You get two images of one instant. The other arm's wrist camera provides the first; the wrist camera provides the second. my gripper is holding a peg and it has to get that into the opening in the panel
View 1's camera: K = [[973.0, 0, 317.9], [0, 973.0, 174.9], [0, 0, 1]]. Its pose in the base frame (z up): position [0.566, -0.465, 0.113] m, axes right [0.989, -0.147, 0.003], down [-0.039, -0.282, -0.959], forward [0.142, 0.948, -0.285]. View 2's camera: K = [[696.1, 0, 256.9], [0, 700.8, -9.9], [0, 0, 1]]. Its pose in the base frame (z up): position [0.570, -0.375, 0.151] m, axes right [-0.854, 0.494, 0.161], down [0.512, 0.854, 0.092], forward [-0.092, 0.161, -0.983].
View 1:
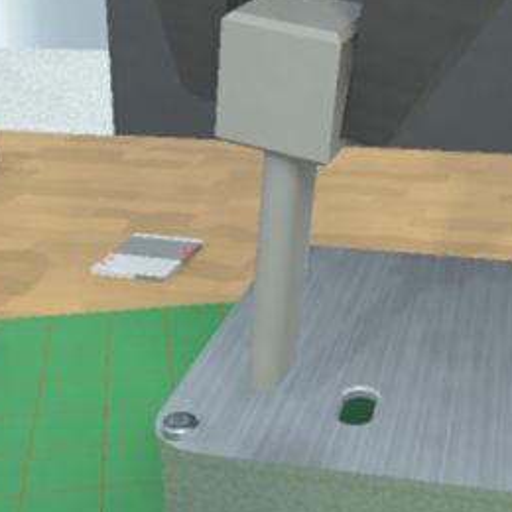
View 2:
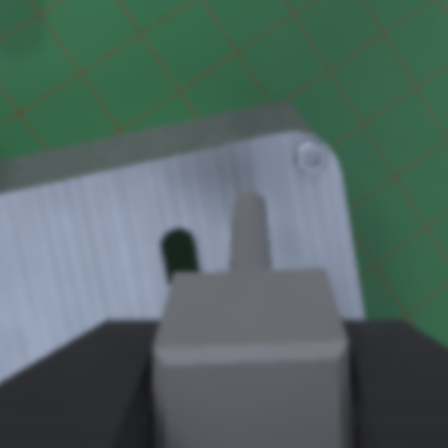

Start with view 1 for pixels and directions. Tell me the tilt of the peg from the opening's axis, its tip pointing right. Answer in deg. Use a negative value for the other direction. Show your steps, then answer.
Tip at [272, 368]
50 mm back along its center line: [298, 83]
If it were straight, that would be at [268, 66]
The difference has a component of 31.2 px right
At about 6.88 px/mm, that's 31.2 / 6.88 = 4.5 mm
Its back end leans asin(4.5 / 50) = 5° that way, so its tip points left
=> -5

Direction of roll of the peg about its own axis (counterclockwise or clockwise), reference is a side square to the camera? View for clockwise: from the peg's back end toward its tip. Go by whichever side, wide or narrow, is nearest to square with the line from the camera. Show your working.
Across its tip, its midline runs from [256, 363] to [288, 373]
Square to the camera, that would run from [254, 367] to [289, 370]
So it's rolled about 20° clockwise
=> Clockwise

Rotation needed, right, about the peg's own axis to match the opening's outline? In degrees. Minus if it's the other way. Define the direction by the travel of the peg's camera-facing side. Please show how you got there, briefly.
Across its tip, its midline runs from [256, 363] to [288, 373]
Matched to the opening, that would run from [255, 365] to [289, 372]
So it's rolled about 9° left
=> 9

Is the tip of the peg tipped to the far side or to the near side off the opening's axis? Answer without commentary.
Far side

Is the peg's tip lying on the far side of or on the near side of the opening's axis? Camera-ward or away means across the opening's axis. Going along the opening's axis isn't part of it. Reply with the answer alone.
Near side

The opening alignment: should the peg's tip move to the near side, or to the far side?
Far side
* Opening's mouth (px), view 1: [357, 405]
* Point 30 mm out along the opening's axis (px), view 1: [360, 241]
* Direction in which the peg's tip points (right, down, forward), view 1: [-0.09, 0.89, 0.44]
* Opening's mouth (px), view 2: [181, 261]
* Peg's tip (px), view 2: [250, 226]
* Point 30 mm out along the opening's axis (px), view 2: [192, 362]
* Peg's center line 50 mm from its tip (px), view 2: [252, 382]
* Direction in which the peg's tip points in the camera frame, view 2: [-0.01, 0.03, 1.00]
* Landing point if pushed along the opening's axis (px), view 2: [242, 204]
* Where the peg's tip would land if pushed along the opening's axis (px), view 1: [272, 420]

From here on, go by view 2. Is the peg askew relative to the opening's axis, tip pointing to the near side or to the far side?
Far side

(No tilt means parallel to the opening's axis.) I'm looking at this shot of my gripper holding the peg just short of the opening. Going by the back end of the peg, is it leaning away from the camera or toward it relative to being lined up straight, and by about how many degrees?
Toward the camera, 8°
